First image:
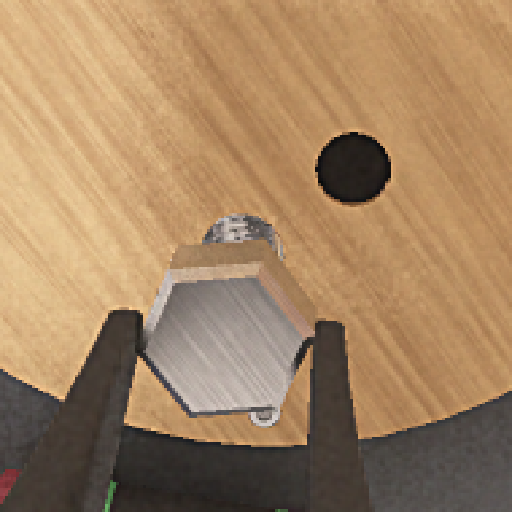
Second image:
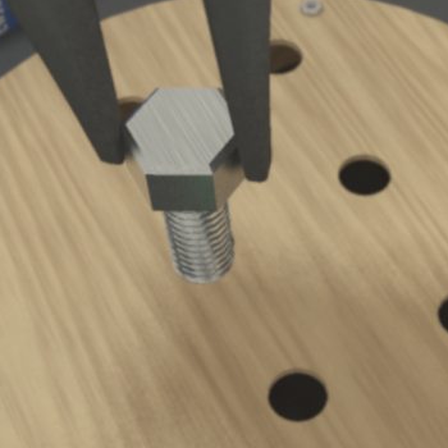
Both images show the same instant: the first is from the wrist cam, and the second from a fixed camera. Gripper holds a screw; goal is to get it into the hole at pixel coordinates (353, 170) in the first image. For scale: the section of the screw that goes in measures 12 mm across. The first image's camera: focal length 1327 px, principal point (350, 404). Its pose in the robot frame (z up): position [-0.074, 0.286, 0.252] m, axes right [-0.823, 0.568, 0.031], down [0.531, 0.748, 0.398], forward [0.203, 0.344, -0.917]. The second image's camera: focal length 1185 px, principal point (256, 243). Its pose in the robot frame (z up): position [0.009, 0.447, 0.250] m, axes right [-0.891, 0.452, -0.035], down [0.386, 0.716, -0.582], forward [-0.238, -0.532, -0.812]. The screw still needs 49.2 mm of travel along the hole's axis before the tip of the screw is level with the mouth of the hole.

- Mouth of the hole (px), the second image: (297, 394)
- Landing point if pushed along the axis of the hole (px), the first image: (254, 170)
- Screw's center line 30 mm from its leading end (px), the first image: (228, 322)
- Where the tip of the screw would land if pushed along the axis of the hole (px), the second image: (219, 386)
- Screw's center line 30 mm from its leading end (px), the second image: (188, 156)
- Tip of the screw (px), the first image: (242, 251)
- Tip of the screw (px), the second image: (203, 259)
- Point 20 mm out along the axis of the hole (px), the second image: (297, 348)
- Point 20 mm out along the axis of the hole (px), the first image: (357, 199)
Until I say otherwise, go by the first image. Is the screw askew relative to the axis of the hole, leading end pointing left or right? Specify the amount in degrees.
Right, 1°
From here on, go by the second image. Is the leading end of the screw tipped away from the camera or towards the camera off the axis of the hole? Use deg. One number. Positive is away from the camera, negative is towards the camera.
0
